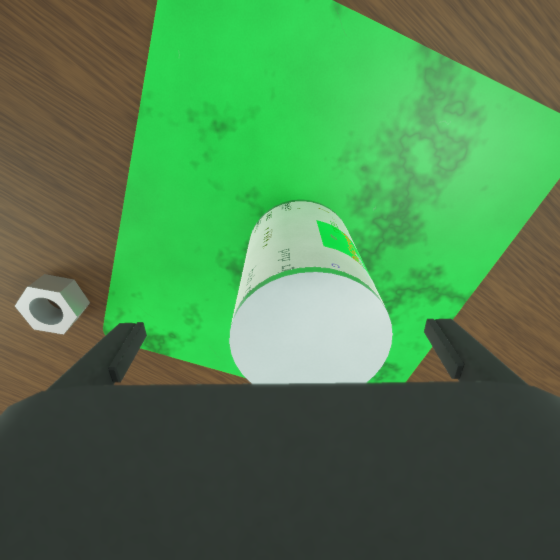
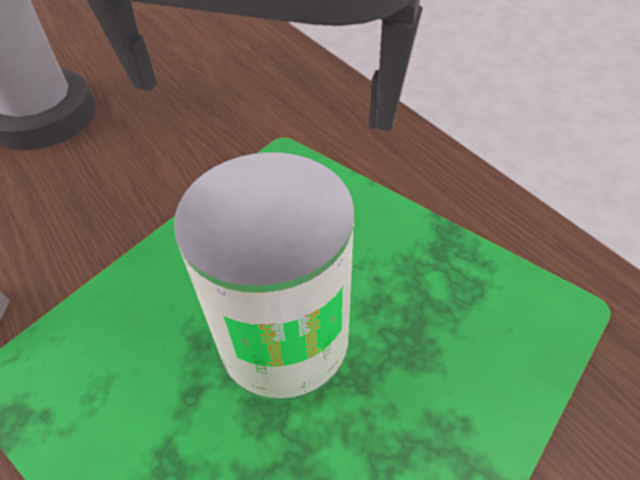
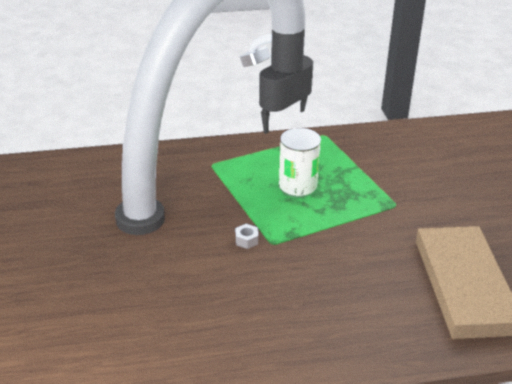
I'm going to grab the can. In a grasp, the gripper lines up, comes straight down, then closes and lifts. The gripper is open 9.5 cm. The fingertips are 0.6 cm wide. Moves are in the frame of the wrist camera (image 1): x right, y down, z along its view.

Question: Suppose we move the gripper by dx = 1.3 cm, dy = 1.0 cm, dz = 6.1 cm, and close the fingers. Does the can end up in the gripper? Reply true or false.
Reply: true

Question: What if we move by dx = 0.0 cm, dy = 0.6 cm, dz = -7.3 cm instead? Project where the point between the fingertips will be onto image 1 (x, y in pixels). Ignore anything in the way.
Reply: [292, 454]

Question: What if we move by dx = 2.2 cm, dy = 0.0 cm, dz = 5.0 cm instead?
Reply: [328, 312]
